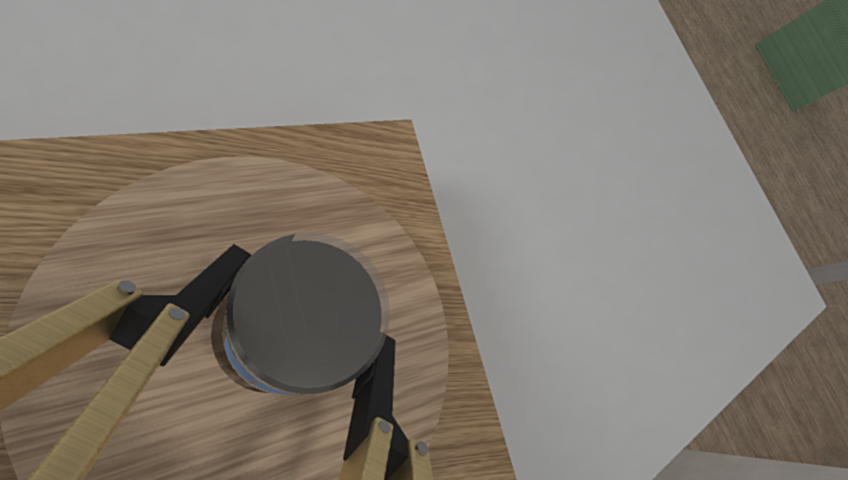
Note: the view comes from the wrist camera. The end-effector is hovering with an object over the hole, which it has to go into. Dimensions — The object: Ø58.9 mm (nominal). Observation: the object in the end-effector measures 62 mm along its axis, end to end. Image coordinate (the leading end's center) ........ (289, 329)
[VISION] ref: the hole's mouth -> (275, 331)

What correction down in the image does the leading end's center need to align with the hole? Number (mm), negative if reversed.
-2
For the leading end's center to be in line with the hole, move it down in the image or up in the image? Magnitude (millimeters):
2 mm up
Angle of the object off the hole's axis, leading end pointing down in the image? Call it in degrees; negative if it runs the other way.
0.3
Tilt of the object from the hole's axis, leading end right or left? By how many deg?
0.8° right
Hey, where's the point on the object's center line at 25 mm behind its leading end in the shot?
(298, 322)
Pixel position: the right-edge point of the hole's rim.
(334, 333)
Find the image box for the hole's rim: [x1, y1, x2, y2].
[211, 273, 333, 392]
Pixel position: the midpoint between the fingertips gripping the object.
(310, 305)
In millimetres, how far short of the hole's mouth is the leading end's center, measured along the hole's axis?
Hard to tell when looking along the axis: about 19 to 47 mm. A look from the side would settle it.
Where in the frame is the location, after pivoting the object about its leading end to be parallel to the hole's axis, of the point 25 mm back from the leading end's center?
(299, 322)
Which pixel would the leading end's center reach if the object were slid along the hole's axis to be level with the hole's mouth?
(282, 335)
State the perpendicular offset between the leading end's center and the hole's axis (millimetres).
4
